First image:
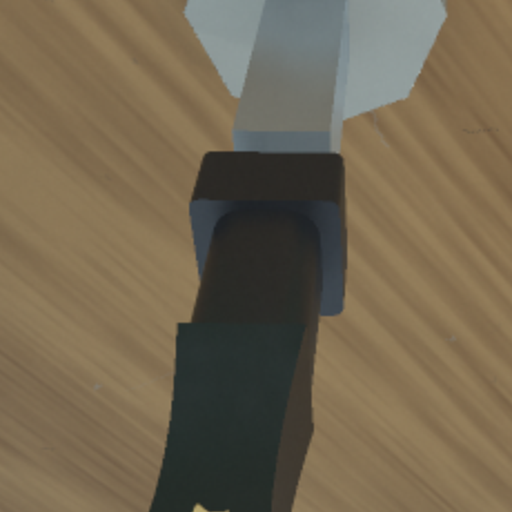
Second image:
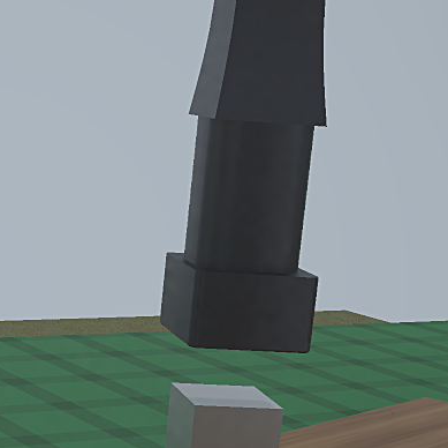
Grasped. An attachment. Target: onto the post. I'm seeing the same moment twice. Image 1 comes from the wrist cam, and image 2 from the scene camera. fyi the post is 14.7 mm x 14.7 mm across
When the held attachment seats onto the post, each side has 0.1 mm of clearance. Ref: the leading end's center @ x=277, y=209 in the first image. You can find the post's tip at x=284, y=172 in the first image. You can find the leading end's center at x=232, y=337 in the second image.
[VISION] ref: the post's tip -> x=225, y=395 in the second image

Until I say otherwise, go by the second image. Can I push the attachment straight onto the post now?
Yes. It's lined up and straight, so push it straight on.
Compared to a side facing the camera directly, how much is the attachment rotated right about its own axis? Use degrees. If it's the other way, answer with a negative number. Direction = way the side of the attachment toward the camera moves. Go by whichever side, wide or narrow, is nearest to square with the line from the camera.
19
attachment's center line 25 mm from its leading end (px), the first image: x=258, y=321
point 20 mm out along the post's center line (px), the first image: x=270, y=251
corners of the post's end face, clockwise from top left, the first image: x=231, y=130, x=330, y=131, x=333, y=211, x=240, y=210
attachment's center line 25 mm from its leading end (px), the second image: x=248, y=186
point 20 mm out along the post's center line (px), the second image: x=238, y=276
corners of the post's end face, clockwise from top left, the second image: x=171, y=382, x=254, y=386, x=283, y=409, x=195, y=405
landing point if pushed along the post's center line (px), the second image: x=225, y=395
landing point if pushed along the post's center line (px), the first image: x=284, y=172
